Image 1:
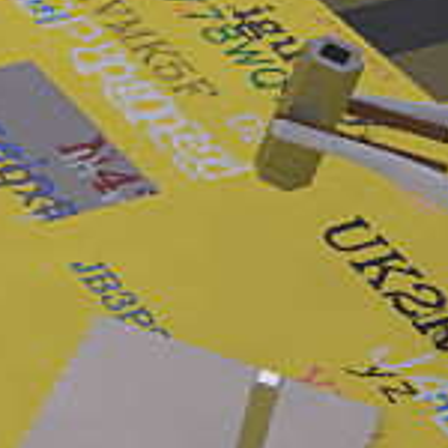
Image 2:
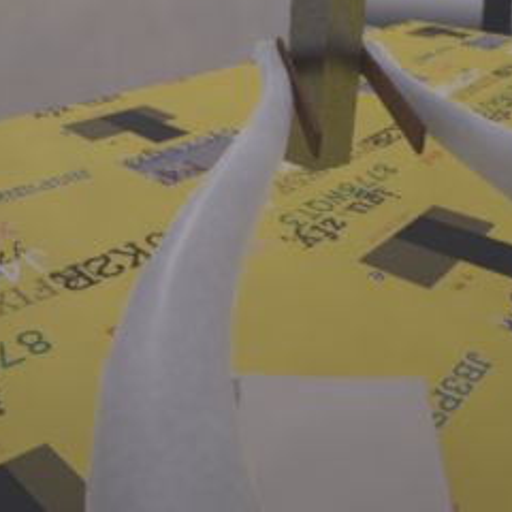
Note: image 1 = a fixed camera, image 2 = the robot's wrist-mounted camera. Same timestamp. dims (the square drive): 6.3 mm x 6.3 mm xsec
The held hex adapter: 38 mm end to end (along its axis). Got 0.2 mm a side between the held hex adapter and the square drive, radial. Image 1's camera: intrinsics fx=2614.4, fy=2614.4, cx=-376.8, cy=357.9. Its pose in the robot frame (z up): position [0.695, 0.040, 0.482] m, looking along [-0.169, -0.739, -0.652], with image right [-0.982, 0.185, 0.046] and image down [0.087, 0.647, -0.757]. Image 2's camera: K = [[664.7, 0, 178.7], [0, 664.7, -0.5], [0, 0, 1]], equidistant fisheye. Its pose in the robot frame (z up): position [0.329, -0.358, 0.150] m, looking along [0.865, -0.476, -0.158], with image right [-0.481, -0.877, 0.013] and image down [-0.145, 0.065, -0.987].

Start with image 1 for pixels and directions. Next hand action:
Swing the held hex adapter's top 7.8° left, pivoting on its bottom. Roll it 3.4° counterclockwise, as seen from its top. Shift the held hex adapter 10.1 mm right and 16.1 mm to the near side. Then slide it straight on.
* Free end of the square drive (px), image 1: (269, 377)
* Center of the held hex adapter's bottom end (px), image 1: (281, 173)
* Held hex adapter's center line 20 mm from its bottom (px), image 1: (309, 111)
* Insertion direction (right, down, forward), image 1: [-0.05, 0.76, 0.65]
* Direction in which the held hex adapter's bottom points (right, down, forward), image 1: [-0.17, 0.71, 0.69]
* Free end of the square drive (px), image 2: (226, 384)
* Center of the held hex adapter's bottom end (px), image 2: (316, 153)
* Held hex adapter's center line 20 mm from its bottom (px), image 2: (324, 59)
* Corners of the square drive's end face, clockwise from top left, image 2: (215, 376), (239, 378), (237, 393), (212, 391)
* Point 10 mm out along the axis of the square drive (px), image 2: (228, 350)
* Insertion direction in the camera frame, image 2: [-0.01, 0.99, 0.16]
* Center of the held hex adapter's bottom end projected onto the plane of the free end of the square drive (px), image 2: (295, 355)
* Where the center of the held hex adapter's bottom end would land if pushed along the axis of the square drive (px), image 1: (240, 330)
